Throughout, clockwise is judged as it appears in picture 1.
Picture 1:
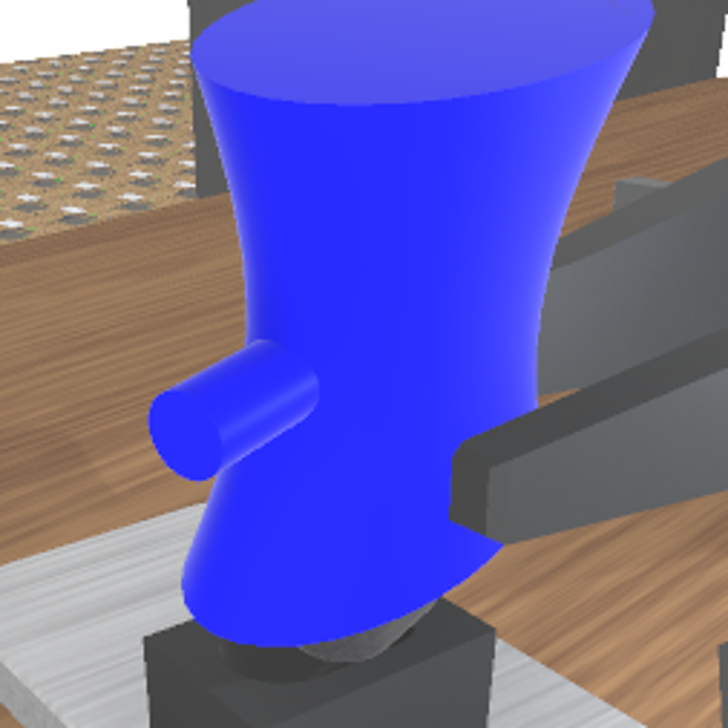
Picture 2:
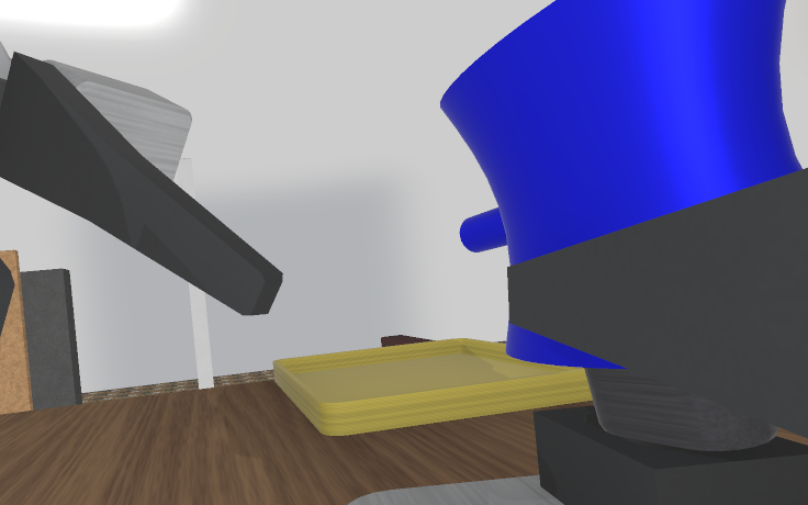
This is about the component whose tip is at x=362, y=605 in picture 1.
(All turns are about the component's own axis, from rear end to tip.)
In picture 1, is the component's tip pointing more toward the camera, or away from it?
away
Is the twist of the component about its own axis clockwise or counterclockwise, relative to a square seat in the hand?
counterclockwise
